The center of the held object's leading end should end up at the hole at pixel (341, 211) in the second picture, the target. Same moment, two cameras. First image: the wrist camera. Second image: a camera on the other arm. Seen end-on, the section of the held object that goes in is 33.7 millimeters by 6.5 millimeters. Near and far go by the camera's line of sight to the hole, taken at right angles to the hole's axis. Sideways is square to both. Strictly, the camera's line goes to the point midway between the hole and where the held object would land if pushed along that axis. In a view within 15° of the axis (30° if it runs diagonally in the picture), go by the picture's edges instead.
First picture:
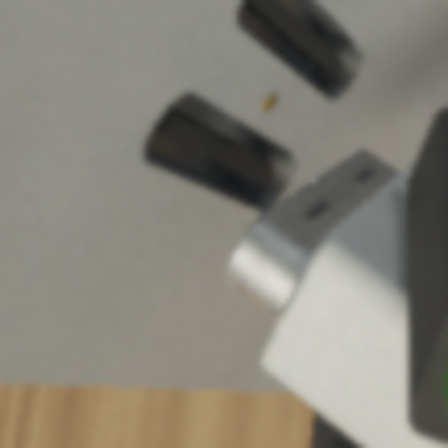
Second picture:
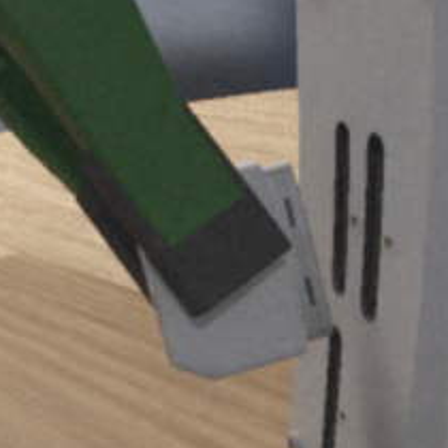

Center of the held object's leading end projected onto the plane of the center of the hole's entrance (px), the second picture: (340, 245)
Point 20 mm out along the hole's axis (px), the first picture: (394, 279)
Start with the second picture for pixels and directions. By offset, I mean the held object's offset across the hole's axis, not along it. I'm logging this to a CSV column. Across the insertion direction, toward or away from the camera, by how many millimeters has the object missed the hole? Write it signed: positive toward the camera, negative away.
-2
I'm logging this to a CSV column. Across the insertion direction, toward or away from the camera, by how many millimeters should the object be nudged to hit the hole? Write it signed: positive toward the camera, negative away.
2
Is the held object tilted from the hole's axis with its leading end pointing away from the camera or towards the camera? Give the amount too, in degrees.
Towards, 3 degrees
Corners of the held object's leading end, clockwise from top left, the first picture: (251, 218), (368, 142), (341, 192), (213, 287)
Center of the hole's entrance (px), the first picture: (230, 158)
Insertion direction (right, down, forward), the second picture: [0.99, -0.11, 0.13]
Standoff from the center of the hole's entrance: 0.6 cm
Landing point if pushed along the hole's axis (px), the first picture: (255, 169)
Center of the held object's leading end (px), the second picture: (309, 248)
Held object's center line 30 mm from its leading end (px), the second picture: (155, 290)
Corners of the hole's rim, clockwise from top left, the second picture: (335, 119), (350, 124), (344, 301), (331, 289)
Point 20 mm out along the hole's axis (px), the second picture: (240, 220)
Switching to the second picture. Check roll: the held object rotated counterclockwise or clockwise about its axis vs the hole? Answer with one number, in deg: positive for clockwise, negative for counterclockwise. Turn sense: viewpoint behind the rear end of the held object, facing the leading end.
-19
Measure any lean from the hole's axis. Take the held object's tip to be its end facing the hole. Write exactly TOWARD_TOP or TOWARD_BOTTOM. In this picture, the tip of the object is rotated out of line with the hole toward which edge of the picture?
TOWARD_TOP
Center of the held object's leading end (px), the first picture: (303, 203)
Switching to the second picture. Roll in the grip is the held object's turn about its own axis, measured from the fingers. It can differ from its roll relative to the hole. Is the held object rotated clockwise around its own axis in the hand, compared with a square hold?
Yes
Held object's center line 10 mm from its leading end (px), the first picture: (385, 263)
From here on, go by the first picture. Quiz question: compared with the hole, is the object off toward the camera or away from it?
Away from it
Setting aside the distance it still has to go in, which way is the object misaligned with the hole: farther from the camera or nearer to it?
Farther
